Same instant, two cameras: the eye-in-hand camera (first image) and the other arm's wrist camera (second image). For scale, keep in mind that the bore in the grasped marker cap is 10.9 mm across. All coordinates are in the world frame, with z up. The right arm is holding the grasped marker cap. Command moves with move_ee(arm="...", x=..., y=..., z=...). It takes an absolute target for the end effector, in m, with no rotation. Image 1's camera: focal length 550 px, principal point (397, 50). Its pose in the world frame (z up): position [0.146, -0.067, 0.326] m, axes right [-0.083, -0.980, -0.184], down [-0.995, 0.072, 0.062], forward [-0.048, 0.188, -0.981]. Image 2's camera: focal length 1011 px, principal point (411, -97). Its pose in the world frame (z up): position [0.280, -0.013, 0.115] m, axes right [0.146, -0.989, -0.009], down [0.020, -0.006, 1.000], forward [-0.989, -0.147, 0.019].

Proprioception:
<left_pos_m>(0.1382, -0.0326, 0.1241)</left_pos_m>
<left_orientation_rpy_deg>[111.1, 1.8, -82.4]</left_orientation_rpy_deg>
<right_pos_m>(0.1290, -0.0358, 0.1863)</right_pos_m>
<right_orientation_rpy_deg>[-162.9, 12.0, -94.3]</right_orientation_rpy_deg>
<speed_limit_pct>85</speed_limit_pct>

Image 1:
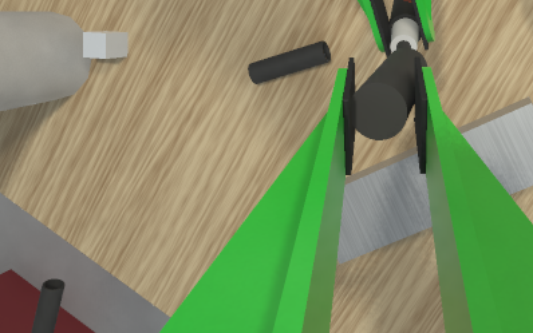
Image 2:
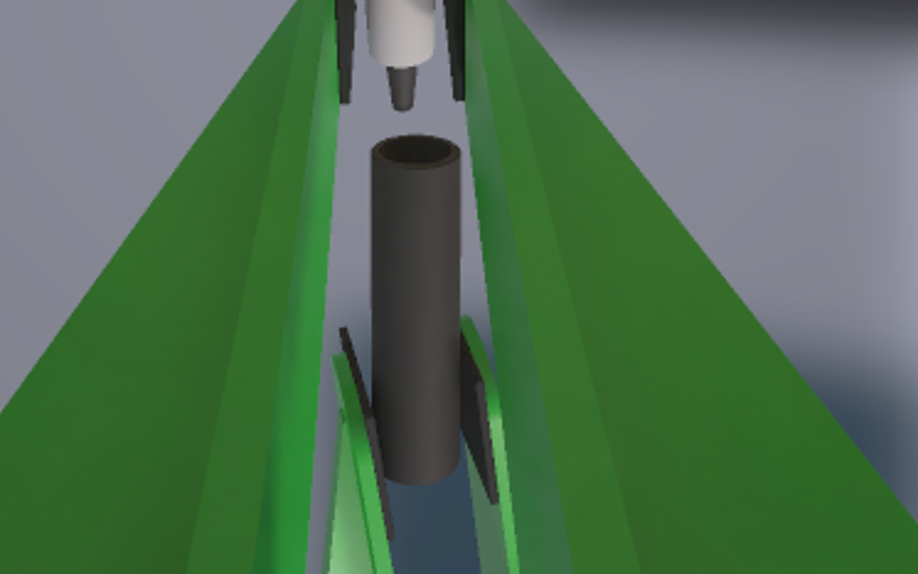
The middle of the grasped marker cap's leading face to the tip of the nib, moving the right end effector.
move_ee(arm="right", x=0.1317, y=-0.0335, z=0.1790)
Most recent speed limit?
85%
